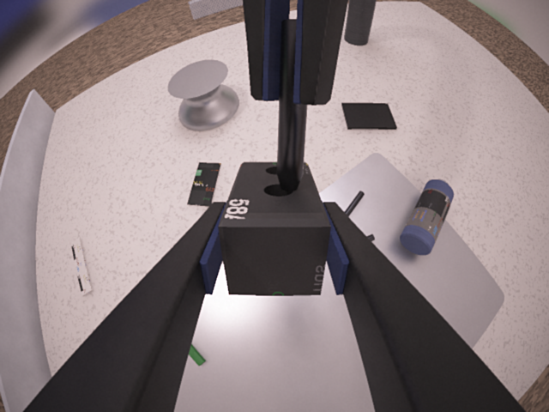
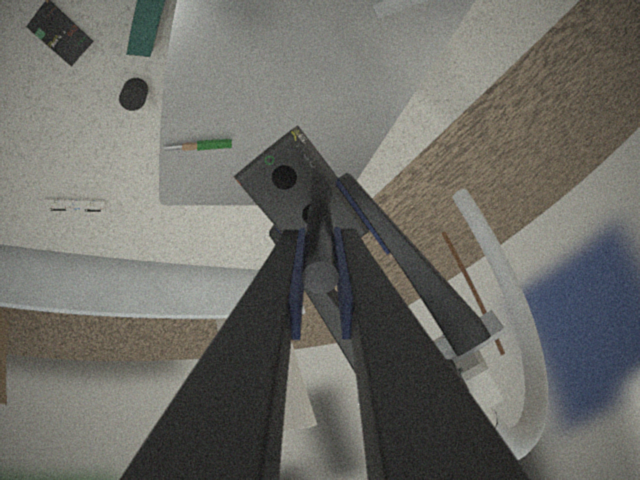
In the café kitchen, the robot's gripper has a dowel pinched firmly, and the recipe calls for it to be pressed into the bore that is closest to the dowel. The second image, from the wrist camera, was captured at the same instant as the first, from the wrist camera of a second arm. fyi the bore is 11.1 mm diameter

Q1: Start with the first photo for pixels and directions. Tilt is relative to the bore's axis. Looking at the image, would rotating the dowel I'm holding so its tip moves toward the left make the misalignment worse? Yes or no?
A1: Yes
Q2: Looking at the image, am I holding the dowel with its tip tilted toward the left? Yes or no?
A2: Yes
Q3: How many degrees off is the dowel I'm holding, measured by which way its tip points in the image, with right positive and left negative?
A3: -2°
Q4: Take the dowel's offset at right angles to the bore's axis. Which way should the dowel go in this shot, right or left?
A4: It should go left.
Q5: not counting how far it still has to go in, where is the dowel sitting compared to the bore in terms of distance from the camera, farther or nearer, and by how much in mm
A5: farther, 1.3 mm
